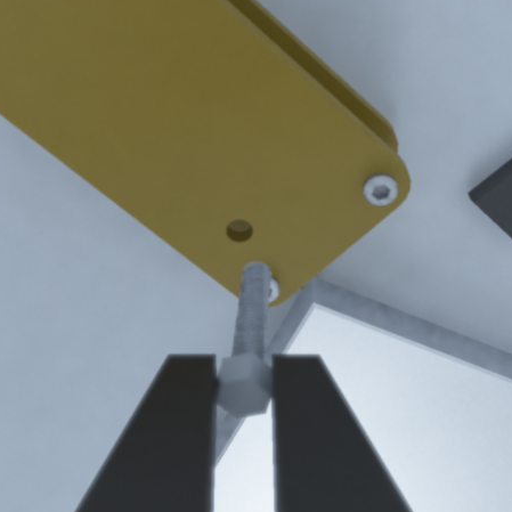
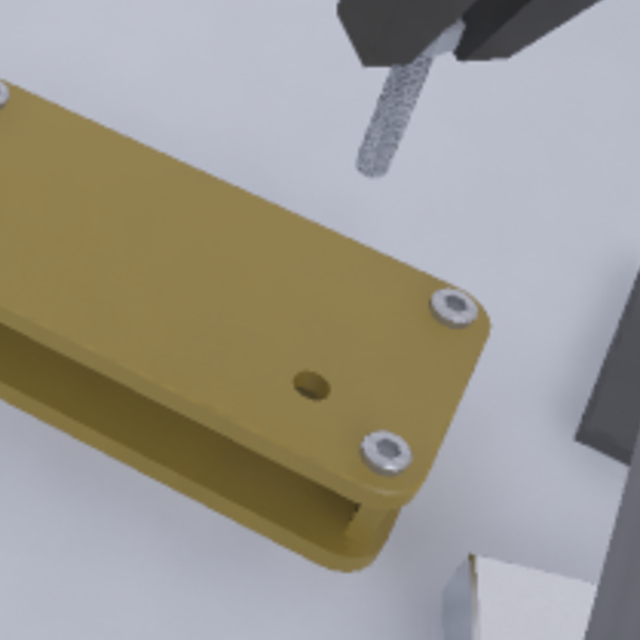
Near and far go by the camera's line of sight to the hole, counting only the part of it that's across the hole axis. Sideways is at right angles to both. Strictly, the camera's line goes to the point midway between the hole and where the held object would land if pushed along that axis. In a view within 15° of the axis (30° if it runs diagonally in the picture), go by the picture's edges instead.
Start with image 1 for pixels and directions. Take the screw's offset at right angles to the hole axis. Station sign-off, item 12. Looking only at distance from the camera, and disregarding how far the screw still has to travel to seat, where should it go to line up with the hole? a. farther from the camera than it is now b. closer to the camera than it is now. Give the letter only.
a
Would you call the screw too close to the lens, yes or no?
Yes
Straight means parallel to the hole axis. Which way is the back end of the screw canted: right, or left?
It's canted left.
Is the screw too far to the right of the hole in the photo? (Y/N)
Y
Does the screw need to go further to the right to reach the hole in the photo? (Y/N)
N
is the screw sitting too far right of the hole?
yes
